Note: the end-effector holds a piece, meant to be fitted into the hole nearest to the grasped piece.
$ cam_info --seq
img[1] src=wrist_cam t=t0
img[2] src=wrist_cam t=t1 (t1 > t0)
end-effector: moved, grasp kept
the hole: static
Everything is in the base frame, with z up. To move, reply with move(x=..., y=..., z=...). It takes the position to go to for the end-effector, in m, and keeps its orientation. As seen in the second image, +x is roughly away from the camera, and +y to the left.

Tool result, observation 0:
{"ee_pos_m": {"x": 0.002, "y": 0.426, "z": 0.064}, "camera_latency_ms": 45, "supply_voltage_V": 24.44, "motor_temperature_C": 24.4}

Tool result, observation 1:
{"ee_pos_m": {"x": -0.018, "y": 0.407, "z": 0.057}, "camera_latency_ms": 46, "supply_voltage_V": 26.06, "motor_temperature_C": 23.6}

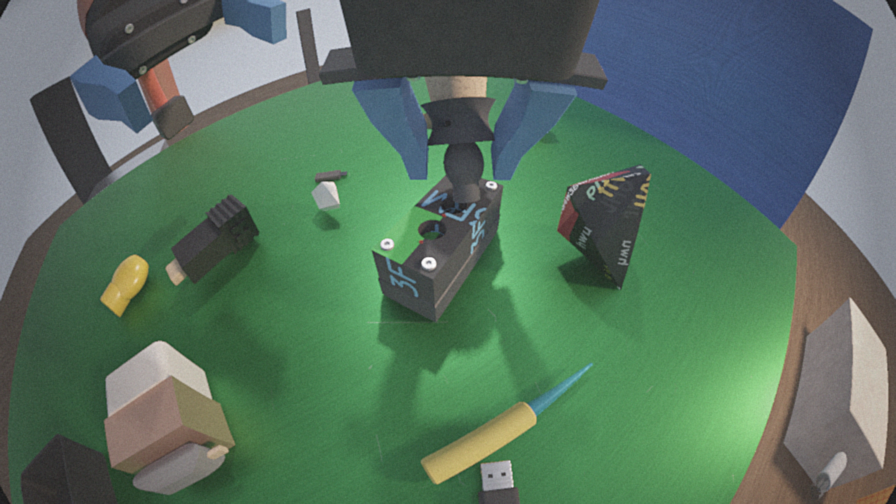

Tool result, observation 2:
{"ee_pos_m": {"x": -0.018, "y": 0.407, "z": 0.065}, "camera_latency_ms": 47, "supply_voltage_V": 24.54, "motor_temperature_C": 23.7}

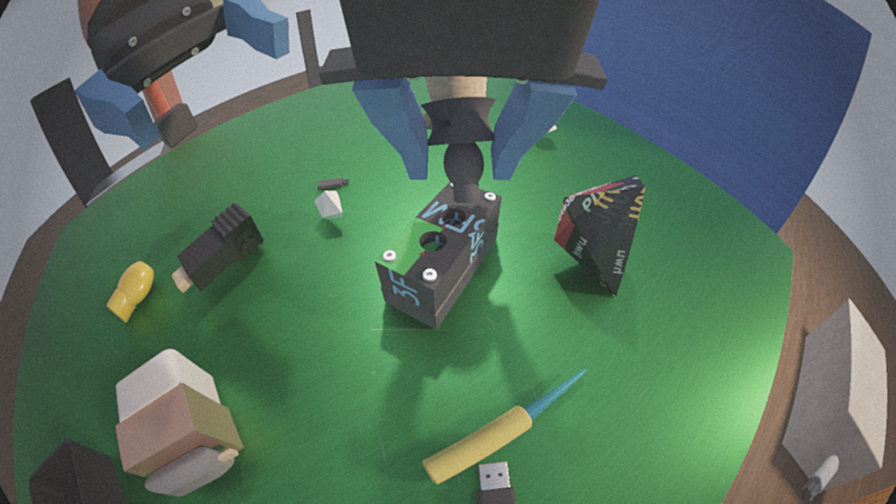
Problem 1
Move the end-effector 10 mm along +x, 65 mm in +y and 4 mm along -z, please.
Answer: move(x=-0.008, y=0.472, z=0.061)
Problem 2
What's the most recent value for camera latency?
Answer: 47 ms
